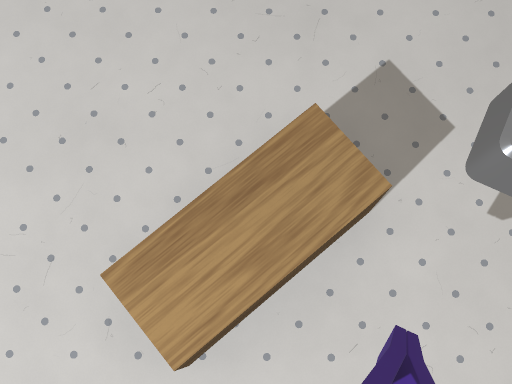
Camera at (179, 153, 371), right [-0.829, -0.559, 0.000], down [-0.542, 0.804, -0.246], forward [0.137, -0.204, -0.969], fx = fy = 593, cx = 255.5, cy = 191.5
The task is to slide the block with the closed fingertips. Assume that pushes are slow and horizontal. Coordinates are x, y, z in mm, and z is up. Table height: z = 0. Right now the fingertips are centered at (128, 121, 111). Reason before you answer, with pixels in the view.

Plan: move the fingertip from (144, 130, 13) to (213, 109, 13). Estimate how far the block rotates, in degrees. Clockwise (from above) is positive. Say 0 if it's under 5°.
Center of mass: (249, 240)
Path: (328, 342) to (249, 248)
Looking along the push, its line passes 1 mm left of the center of mass.
That leaves almost no lever to turn it.
Answer: 0
